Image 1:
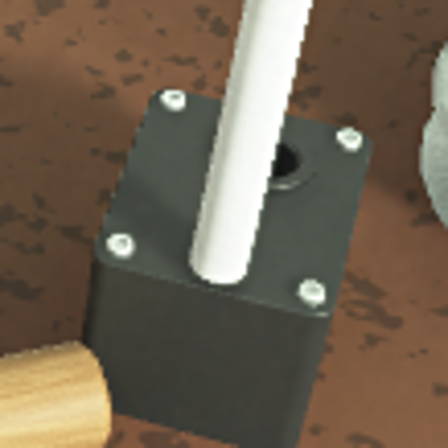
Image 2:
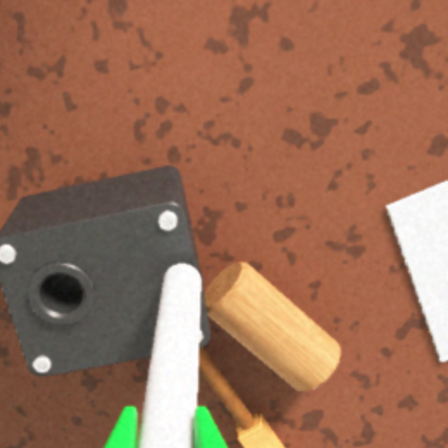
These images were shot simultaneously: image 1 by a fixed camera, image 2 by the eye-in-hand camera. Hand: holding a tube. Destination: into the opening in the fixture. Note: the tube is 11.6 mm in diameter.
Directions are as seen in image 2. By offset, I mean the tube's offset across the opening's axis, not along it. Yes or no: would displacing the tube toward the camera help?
No
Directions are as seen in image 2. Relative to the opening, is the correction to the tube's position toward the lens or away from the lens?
Away from the lens
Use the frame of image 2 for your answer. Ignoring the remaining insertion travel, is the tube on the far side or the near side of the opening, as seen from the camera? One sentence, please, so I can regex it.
It is on the near side.
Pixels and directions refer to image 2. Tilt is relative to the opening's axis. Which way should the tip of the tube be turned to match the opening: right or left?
Left
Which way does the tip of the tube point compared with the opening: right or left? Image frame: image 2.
Right
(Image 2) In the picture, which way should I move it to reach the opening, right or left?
left
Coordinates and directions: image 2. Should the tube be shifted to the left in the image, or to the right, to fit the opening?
It should be shifted to the left.
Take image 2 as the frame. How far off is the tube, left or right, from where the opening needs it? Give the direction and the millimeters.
37.5 mm right
